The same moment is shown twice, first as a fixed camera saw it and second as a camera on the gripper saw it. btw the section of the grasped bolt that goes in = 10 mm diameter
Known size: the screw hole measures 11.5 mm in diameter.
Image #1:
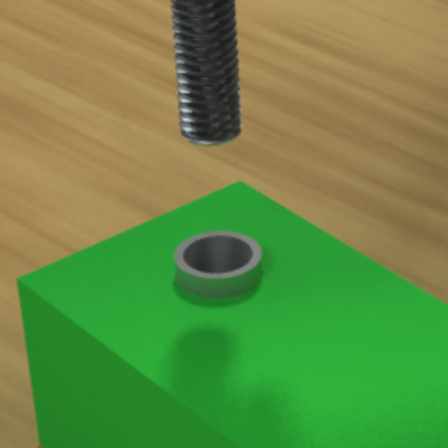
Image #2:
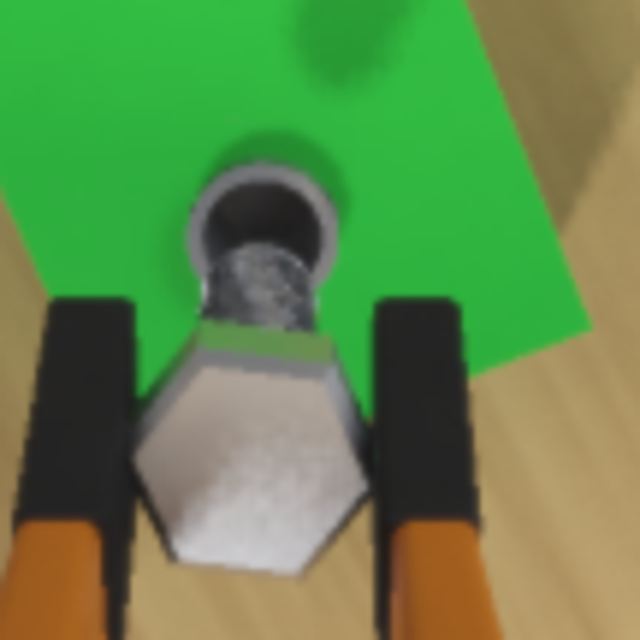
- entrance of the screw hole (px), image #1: (217, 254)
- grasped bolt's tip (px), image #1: (211, 132)
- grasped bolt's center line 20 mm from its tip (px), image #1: (203, 13)
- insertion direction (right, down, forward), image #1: [0.02, 0.80, 0.59]
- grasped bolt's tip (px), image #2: (258, 299)
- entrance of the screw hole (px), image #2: (262, 238)
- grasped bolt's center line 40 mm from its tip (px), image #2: (251, 447)
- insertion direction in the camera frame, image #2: [0.00, -0.28, 0.96]
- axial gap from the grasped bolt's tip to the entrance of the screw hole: 22.6 mm
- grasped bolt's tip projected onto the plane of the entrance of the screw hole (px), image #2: (262, 240)
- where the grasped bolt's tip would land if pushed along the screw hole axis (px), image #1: (217, 253)
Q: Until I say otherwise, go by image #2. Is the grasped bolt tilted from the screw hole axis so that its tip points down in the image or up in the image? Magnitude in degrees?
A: up, 1°
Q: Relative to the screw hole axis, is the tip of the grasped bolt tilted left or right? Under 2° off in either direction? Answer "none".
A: none
